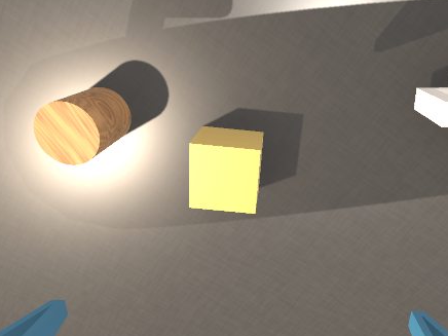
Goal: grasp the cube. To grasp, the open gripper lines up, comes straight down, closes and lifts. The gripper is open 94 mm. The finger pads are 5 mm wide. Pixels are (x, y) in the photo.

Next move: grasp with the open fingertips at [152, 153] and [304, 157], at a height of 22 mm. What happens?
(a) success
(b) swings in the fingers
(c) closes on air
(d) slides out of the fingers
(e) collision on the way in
a
